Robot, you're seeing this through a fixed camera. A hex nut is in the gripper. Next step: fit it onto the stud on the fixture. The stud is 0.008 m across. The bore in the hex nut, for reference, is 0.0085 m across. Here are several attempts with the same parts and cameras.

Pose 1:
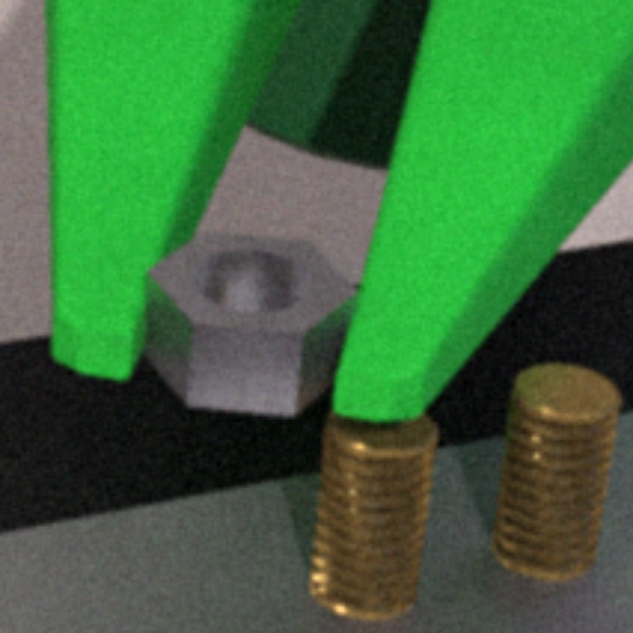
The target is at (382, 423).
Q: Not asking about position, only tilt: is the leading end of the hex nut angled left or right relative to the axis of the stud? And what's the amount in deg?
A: 0 degrees

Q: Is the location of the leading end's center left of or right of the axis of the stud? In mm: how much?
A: left, 10 mm

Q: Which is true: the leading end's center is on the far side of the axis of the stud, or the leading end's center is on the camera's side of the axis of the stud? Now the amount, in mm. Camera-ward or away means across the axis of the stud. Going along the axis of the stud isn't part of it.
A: far side, 1 mm

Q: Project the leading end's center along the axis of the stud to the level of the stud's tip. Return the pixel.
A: (241, 400)

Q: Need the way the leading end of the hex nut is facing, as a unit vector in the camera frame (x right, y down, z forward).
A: [-0.05, 0.89, 0.45]

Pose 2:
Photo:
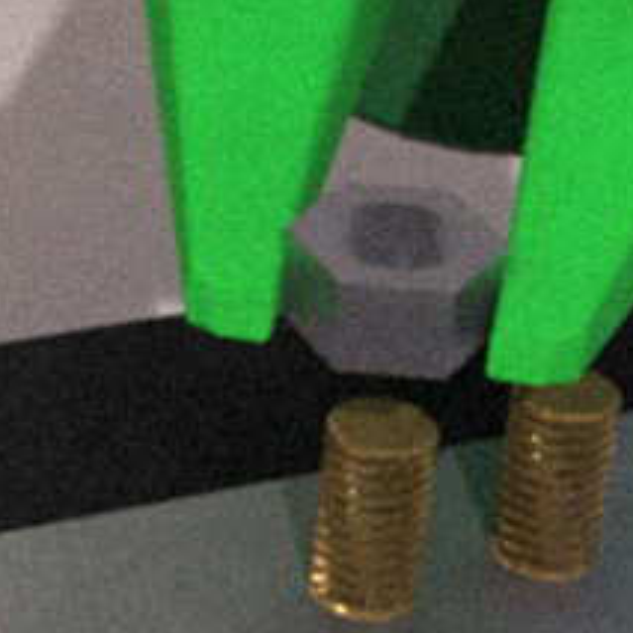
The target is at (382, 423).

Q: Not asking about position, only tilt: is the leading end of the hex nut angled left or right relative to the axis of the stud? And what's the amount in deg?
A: right, 1 degree

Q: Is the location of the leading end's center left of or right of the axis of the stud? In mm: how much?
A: 0 mm

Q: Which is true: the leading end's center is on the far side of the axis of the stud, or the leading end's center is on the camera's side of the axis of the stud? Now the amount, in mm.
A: camera's side, 6 mm

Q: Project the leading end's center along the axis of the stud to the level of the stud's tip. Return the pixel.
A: (371, 468)

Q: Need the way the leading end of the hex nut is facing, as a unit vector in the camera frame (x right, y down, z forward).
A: [-0.03, 0.88, 0.48]
